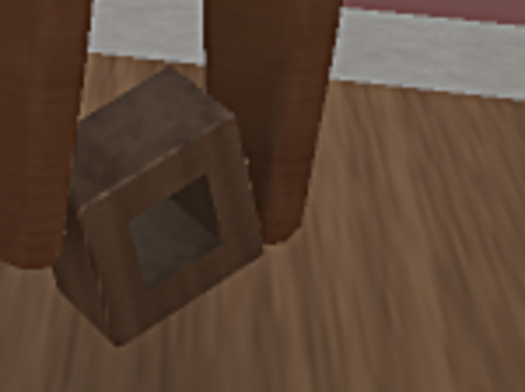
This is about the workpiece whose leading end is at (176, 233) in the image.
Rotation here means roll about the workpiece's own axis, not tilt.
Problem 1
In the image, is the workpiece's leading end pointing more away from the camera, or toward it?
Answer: toward
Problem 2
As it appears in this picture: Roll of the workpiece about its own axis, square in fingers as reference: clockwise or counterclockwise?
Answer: counterclockwise
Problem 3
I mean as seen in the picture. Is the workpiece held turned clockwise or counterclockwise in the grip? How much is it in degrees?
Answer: 30 degrees counterclockwise
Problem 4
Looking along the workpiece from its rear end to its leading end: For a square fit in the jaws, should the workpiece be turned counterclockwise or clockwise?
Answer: counterclockwise
